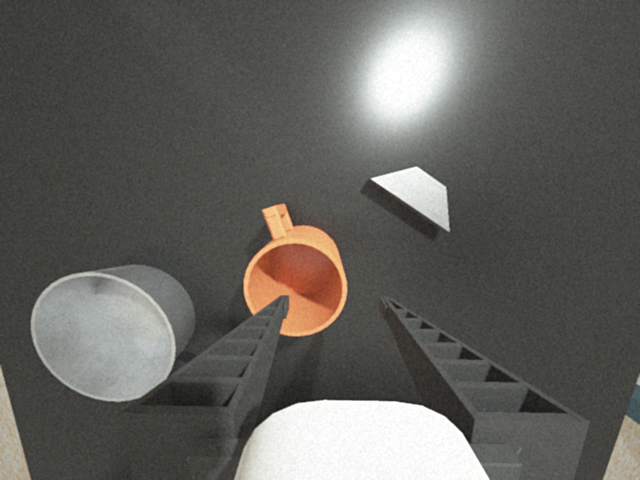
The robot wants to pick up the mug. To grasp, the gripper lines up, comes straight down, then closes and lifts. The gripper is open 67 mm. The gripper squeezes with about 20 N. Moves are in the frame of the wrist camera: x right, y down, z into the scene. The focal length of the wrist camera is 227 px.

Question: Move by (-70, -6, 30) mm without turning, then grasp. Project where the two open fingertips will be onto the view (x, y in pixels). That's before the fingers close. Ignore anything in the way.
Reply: (214, 285) and (290, 286)

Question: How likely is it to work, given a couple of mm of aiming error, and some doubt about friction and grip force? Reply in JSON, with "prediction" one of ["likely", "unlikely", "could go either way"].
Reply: {"prediction": "likely"}

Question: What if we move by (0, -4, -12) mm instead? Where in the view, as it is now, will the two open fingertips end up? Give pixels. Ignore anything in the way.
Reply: (287, 299) and (383, 301)

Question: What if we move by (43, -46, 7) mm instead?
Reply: (345, 239) and (431, 241)

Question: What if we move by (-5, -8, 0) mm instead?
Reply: (282, 290) and (371, 291)

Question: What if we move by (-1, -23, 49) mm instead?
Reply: (295, 263) and (365, 264)
